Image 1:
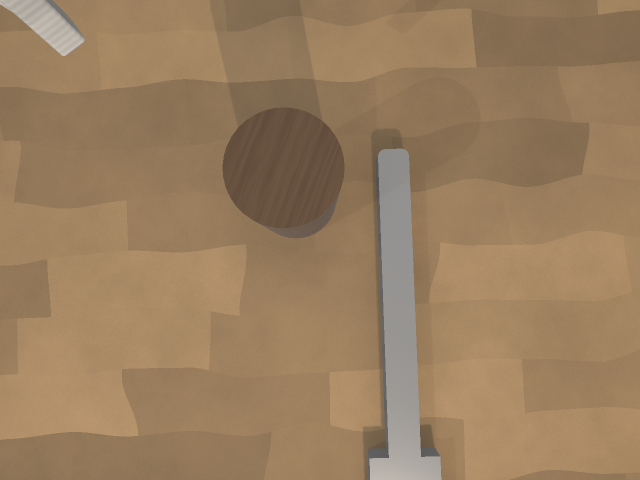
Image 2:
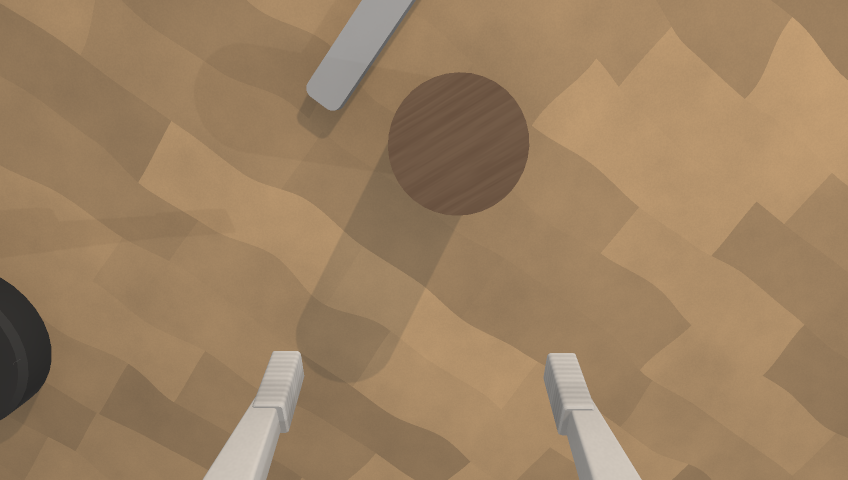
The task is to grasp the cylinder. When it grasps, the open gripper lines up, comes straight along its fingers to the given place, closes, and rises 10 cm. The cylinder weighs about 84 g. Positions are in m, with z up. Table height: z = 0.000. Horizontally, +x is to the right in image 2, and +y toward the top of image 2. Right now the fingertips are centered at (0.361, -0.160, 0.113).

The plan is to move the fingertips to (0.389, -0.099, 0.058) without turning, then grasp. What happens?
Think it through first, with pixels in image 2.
Open fingertips: (401, 146) and (596, 147)
Their height above the table: 0.058 m
Way in: a finger hits the cylinder at (396, 178).
Answer: A finger hits the cylinder on the way in.
